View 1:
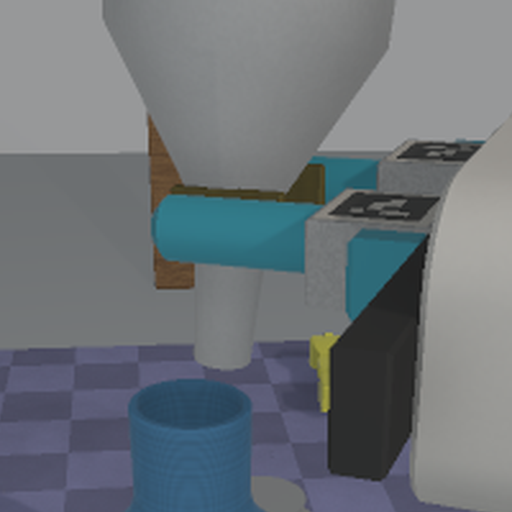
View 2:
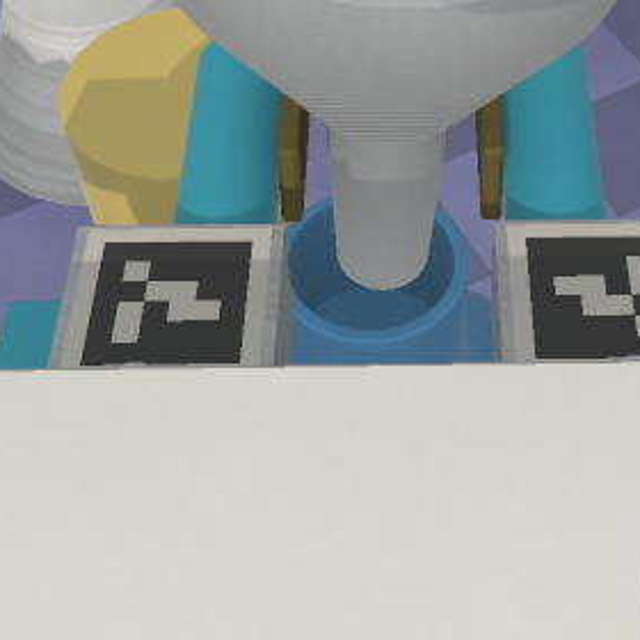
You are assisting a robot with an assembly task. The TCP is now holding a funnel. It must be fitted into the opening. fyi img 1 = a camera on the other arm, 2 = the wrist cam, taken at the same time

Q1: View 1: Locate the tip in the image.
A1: (222, 358)
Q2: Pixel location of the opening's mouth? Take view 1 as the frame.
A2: (190, 402)
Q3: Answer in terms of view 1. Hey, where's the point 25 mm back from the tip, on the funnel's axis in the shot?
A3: (233, 208)
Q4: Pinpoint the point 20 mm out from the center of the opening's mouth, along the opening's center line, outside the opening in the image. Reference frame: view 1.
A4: (187, 292)
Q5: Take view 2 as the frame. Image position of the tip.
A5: (382, 250)
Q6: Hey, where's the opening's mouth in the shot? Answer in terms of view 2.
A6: (371, 260)
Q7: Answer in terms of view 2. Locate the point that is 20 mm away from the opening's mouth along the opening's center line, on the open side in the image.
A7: (369, 141)
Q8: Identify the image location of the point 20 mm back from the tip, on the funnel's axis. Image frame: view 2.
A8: (386, 133)
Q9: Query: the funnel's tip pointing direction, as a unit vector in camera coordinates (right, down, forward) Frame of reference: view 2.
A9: [-0.05, 0.71, 0.70]
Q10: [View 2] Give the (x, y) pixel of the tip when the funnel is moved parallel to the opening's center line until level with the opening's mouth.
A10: (382, 301)
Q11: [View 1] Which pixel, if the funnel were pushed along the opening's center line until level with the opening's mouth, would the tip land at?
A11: (222, 405)
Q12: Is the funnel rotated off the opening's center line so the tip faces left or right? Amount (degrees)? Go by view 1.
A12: 4° left
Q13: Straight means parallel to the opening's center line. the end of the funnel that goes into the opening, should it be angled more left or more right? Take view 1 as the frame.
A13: right
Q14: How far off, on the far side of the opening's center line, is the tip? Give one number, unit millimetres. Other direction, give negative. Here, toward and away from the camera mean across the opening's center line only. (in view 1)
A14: -1
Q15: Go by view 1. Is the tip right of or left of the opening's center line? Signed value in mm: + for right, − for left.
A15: 6
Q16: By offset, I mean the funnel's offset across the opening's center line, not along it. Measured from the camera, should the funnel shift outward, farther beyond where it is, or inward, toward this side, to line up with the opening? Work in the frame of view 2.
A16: Outward
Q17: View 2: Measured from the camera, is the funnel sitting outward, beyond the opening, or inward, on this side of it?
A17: Inward
